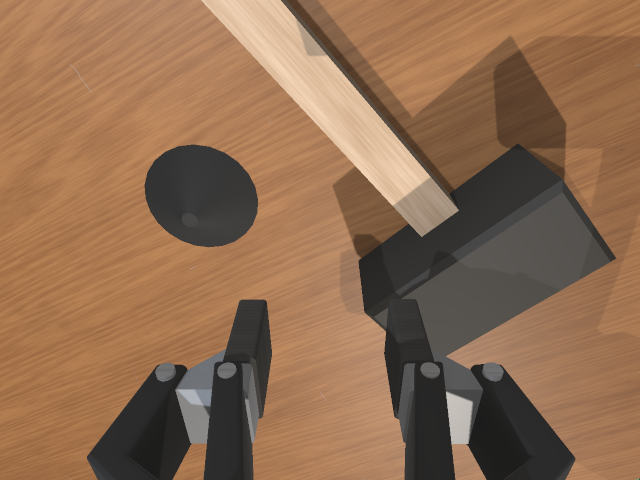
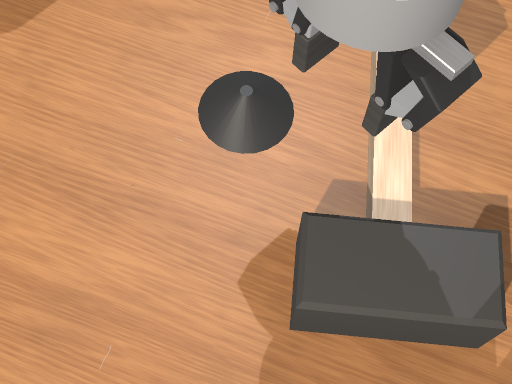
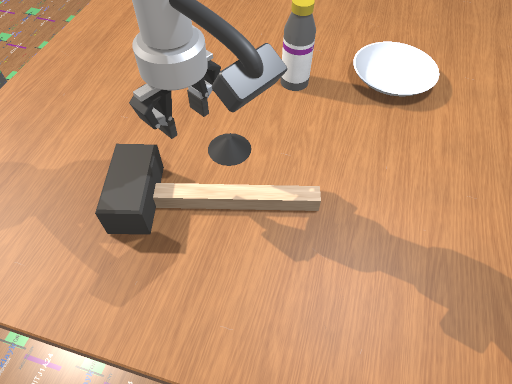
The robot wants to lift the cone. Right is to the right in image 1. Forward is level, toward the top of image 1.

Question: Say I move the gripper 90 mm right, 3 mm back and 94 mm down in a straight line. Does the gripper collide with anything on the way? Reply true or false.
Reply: true
